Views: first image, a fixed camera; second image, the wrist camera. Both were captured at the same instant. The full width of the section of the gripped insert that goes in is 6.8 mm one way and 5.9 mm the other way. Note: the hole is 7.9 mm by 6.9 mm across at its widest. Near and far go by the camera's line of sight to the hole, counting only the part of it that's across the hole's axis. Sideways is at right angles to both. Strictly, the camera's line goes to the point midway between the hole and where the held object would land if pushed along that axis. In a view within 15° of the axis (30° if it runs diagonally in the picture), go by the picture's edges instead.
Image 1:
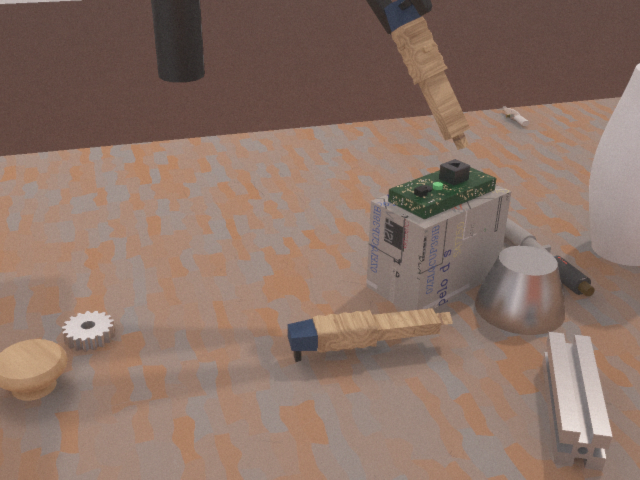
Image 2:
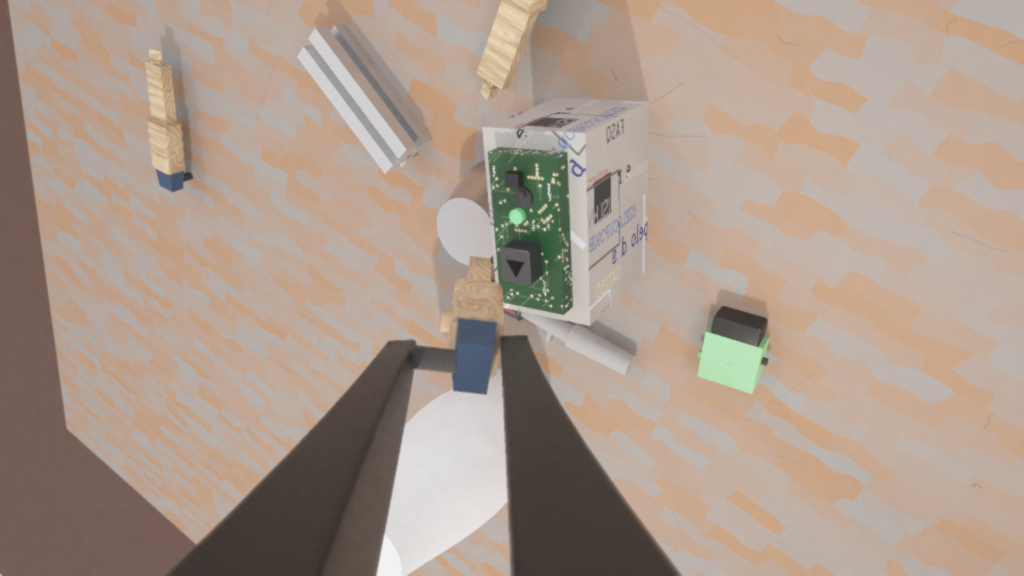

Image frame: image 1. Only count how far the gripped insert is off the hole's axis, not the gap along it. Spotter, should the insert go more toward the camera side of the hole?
No
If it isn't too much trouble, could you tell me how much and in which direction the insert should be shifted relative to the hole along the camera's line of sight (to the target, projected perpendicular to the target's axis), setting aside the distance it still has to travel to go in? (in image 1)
6.4 mm away from the camera
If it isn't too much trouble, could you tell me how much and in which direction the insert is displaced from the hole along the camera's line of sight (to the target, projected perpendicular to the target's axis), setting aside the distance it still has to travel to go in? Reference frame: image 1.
6.4 mm toward the camera
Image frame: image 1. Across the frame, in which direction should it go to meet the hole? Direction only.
left
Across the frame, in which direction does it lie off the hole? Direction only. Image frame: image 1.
right
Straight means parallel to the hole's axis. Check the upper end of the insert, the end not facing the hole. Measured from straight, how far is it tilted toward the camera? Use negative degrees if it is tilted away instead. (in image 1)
-16.0°
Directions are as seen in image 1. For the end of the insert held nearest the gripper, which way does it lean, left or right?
left
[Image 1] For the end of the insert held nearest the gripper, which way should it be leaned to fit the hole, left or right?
right
